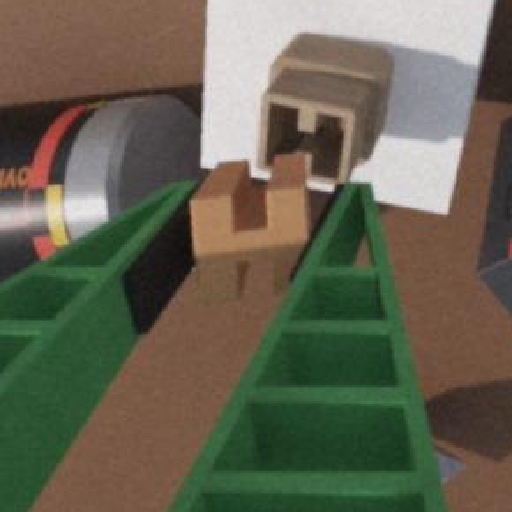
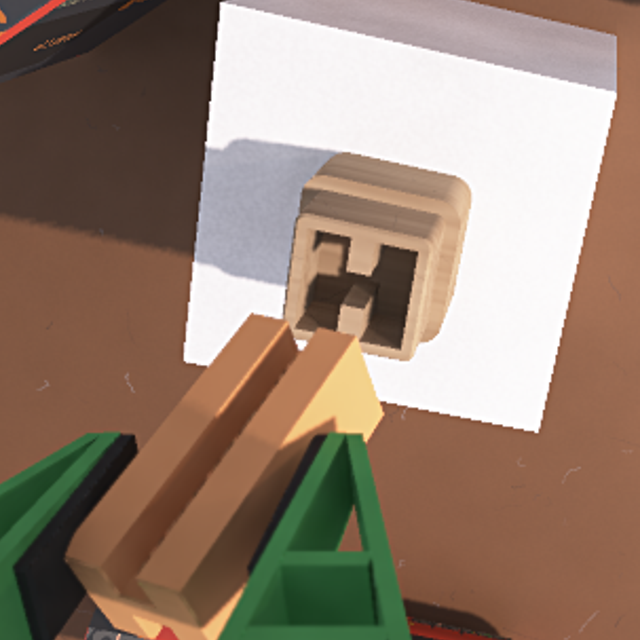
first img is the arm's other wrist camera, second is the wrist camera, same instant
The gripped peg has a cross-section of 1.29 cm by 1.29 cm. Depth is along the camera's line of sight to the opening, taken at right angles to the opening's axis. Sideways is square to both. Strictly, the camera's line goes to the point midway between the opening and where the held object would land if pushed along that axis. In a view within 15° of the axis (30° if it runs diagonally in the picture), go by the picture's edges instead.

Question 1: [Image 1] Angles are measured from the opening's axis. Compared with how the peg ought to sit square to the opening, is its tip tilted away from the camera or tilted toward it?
Away from the camera

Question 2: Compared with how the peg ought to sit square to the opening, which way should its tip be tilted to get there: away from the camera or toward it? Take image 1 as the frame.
Toward it

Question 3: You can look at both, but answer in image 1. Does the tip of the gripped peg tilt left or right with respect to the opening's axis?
Left

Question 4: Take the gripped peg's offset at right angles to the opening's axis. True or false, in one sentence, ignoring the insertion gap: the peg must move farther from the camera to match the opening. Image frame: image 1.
True, it must move farther from the camera.

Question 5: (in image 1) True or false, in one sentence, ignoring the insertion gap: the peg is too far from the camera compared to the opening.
False, it is not too far from the camera.

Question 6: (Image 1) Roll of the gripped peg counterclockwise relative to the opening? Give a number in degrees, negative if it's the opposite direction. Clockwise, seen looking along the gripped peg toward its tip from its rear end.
13
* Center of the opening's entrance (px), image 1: (304, 142)
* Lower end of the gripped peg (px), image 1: (265, 197)
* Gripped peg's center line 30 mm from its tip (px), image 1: (253, 244)
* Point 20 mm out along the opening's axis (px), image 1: (265, 209)
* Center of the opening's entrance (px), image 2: (355, 290)
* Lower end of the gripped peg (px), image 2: (319, 363)
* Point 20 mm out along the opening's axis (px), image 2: (312, 359)
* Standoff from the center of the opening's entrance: 18.5 mm
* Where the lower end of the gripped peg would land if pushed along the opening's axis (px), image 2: (358, 299)
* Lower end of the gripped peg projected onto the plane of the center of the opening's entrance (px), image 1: (302, 136)
